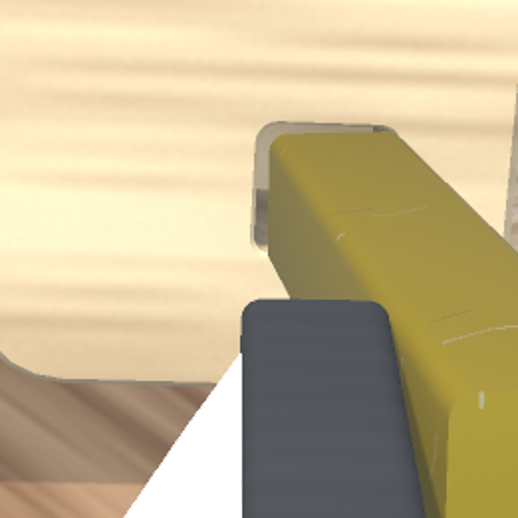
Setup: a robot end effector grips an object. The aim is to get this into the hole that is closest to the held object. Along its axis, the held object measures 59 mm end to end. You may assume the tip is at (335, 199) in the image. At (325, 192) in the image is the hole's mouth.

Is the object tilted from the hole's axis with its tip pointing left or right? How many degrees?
Left, 8°
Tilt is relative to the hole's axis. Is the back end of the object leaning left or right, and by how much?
Right, 8°
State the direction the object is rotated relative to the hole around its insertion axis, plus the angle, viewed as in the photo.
counterclockwise, 2°
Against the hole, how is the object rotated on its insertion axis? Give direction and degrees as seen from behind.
Anticlockwise 2°
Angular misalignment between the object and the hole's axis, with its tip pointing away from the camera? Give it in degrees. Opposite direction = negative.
3
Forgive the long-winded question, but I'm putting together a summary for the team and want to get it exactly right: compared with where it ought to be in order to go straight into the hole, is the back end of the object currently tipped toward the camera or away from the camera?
Toward
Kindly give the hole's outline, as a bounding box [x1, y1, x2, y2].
[253, 124, 398, 258]
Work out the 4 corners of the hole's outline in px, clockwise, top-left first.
(260, 124), (398, 129), (389, 258), (253, 254)
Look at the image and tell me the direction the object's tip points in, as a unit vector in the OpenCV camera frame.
[-0.16, -0.13, 0.98]
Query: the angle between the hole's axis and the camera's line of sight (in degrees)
22°
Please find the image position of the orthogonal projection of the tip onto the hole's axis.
(328, 205)
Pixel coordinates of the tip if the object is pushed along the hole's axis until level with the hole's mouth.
(332, 186)
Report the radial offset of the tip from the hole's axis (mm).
0.9 mm
